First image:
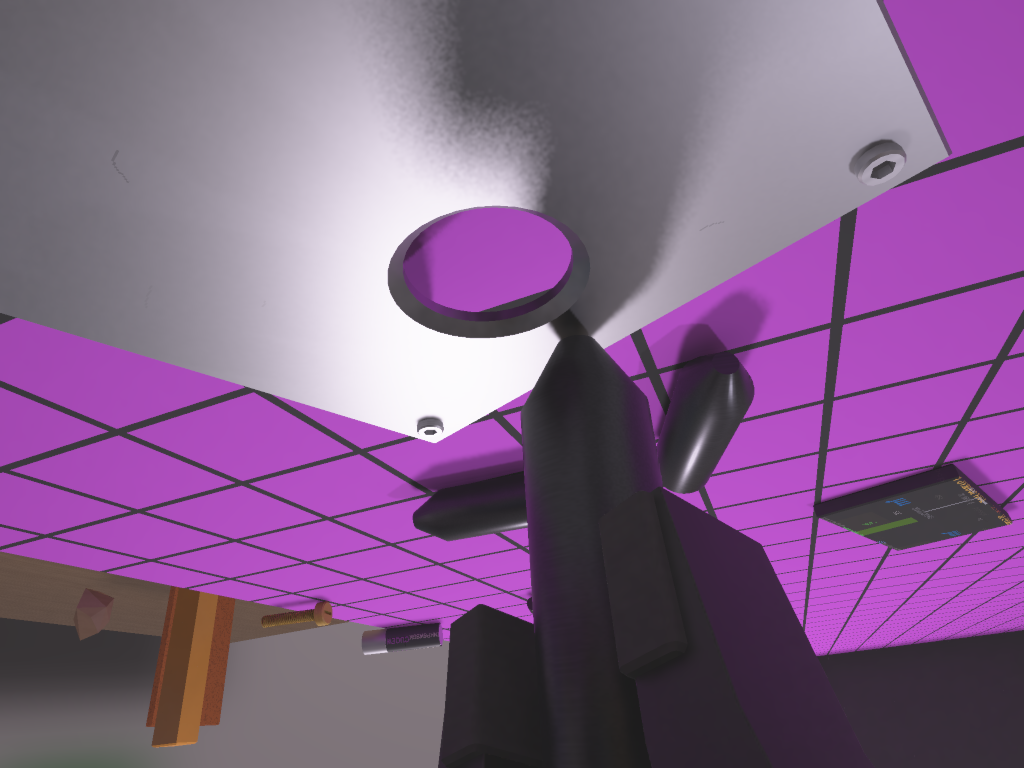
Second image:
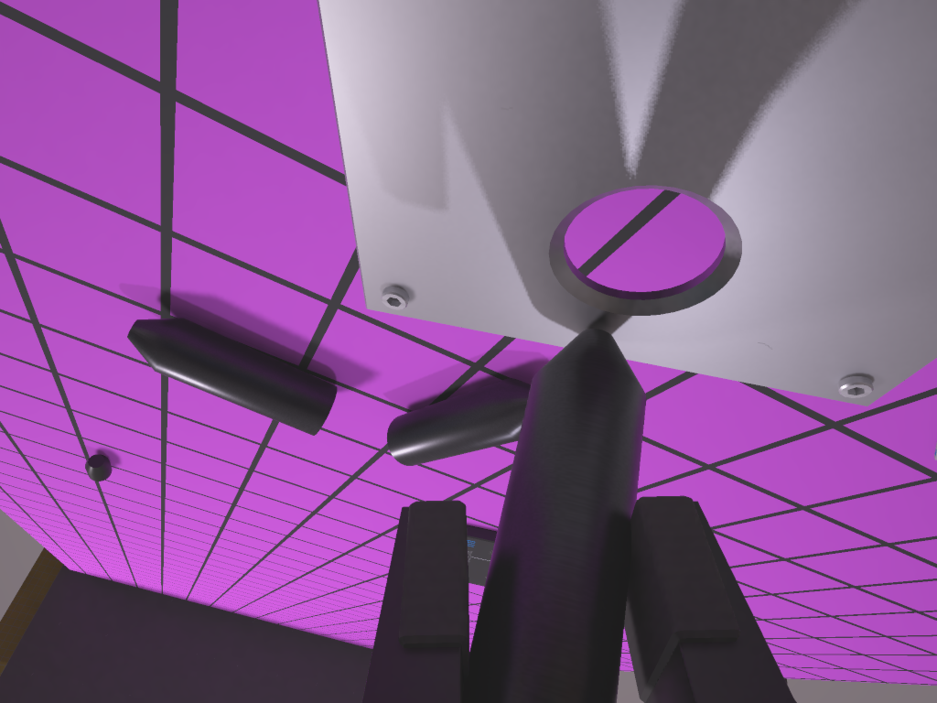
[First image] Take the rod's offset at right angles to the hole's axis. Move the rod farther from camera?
No
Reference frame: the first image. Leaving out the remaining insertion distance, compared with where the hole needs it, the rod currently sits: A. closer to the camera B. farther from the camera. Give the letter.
B
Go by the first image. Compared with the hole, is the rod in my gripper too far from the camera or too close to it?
It's too far from the camera.
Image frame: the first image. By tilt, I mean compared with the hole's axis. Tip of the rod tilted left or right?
Right
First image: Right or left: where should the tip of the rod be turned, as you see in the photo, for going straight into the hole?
left
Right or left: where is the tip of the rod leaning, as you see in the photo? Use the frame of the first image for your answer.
right
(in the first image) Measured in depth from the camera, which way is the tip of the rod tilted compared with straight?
Toward the camera
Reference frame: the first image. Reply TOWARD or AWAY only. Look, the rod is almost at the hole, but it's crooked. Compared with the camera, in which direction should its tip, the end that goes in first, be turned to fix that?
AWAY
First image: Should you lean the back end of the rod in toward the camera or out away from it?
toward
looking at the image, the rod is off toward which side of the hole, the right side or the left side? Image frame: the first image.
the right side
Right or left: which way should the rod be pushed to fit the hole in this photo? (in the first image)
It should be pushed to the left.
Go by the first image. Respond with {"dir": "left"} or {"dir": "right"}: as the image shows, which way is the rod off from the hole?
{"dir": "right"}
